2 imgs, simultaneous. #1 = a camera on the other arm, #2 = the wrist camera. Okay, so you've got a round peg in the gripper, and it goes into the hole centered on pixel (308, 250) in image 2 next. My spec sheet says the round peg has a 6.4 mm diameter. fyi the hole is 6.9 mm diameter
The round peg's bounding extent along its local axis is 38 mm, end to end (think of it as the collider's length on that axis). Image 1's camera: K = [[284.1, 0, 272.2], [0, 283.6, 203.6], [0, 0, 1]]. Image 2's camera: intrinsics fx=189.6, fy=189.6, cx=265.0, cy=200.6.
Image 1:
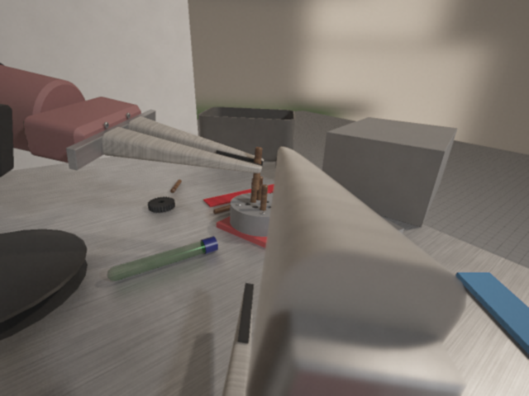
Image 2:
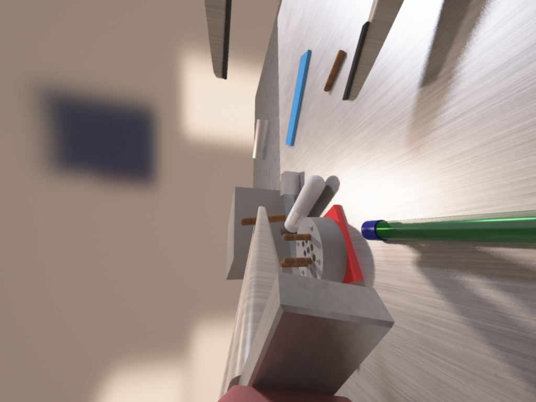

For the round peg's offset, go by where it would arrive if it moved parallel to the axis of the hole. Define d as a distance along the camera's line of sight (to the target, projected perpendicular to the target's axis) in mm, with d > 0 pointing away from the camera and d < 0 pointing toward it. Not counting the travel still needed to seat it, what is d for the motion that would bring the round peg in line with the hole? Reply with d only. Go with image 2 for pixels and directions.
26.8

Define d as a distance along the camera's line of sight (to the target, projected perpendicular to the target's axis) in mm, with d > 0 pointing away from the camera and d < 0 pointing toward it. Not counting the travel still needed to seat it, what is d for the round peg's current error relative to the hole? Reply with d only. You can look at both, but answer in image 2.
-26.8

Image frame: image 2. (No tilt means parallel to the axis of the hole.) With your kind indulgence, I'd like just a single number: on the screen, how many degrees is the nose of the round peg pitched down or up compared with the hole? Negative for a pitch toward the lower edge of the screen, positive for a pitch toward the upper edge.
+6°

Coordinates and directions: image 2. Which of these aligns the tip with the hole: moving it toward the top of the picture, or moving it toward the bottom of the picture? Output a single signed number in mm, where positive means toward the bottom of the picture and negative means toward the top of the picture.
30.0

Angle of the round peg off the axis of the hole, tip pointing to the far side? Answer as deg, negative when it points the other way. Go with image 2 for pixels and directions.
-5
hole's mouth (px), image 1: (260, 204)
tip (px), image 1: (255, 189)
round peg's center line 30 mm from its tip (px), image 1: (258, 156)
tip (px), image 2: (285, 217)
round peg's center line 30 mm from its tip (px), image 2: (250, 221)
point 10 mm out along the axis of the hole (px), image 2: (298, 250)
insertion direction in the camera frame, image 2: [0.99, 0.02, 0.17]
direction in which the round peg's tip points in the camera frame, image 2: [0.99, -0.09, 0.11]
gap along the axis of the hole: 29.9 mm
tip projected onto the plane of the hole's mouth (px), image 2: (318, 217)
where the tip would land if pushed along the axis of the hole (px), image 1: (253, 219)

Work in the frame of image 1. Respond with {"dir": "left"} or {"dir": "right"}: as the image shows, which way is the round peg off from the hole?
{"dir": "left"}

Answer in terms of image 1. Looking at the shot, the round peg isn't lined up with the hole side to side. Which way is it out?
Left
